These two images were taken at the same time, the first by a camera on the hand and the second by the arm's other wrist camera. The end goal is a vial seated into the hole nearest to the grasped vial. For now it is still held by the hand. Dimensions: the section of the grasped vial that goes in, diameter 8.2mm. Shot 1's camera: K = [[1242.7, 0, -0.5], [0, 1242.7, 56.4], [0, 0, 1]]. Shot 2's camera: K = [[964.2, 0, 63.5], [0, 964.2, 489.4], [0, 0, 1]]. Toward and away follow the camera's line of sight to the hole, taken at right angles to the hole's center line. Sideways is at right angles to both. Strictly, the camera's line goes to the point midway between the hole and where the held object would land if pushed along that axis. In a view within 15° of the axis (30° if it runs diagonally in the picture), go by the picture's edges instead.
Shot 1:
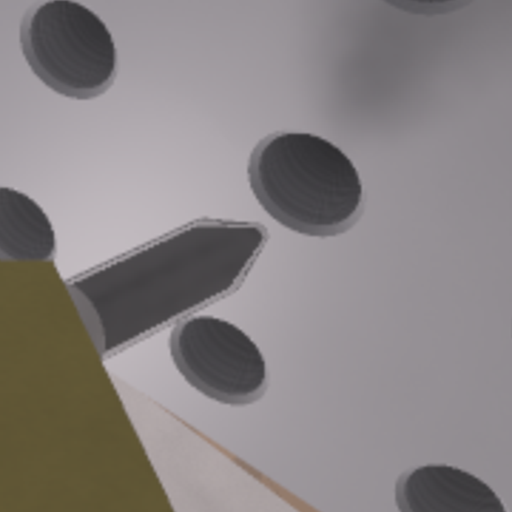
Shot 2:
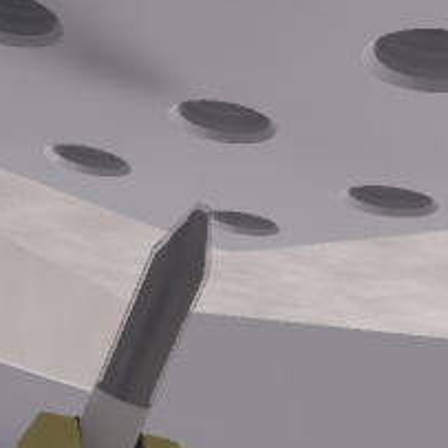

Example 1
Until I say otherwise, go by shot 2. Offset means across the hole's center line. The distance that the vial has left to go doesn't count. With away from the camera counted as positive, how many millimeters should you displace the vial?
-1.1 mm

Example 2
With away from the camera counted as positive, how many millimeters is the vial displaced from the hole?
1.1 mm

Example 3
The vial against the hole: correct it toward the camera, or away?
toward the camera

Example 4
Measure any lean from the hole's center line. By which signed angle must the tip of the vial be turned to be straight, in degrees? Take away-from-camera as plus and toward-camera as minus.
+14.7°

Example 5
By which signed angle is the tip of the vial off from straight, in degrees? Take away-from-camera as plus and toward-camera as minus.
-14.7°

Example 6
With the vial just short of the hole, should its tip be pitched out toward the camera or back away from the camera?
Back away from the camera

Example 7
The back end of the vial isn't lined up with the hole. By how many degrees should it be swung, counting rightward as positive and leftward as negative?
+11.8°
